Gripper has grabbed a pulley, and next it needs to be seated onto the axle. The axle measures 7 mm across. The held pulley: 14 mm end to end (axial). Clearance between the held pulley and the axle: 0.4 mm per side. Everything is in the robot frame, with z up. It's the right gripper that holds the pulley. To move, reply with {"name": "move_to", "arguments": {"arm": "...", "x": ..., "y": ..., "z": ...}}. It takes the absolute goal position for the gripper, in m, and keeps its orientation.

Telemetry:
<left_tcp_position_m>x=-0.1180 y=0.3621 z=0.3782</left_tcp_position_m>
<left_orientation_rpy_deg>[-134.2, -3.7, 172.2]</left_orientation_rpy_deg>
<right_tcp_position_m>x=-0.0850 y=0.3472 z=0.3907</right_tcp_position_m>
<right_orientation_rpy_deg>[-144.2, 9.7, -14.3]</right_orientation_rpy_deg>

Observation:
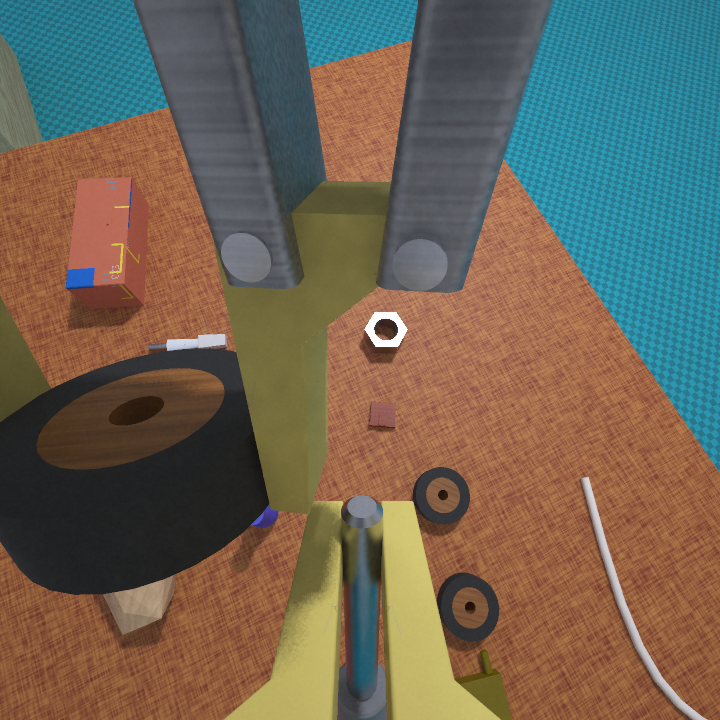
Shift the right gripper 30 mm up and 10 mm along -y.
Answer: {"name": "move_to", "arguments": {"arm": "right", "x": -0.0850, "y": 0.3372, "z": 0.4207}}
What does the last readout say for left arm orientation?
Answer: [-134.2, -3.7, 172.2]
